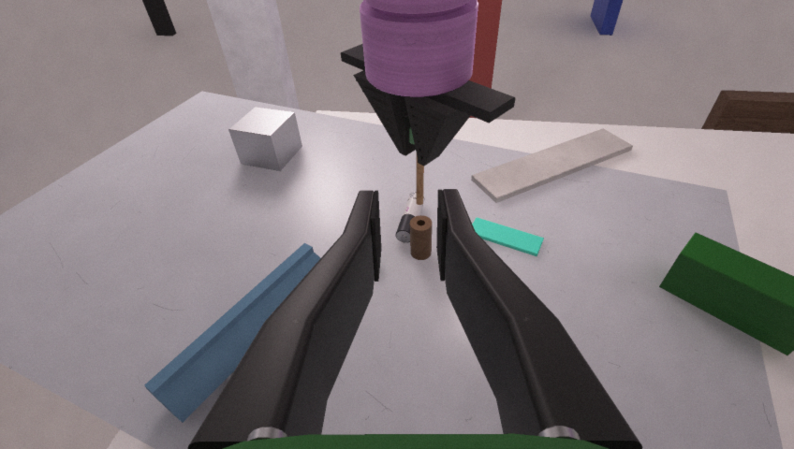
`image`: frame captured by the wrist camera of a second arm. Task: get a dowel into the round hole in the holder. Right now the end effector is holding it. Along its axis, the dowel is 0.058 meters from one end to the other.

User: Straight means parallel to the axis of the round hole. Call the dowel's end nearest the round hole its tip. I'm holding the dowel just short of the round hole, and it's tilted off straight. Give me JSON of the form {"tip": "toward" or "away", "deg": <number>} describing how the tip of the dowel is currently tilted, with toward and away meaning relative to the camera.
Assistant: {"tip": "toward", "deg": 4}

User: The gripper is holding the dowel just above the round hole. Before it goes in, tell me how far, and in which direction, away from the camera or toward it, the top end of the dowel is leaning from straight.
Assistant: 4 degrees, away from the camera

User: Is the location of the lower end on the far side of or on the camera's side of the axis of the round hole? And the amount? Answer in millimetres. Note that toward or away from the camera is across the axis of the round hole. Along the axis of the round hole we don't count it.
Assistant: Camera's side, 0.7 mm

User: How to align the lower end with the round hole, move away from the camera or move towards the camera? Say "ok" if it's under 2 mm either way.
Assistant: ok

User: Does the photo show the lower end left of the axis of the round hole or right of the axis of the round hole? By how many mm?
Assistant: Left, 1.0 mm

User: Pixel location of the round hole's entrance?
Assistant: (420, 222)

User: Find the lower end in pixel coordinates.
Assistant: (419, 202)

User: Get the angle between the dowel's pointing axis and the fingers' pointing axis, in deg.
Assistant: 5°

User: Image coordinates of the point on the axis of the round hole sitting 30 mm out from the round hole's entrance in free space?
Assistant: (421, 191)

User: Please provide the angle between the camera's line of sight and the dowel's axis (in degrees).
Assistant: 54°

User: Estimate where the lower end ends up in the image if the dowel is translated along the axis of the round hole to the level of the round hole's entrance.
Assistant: (419, 223)

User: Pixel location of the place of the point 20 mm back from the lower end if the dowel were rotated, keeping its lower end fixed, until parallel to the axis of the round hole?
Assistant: (419, 180)
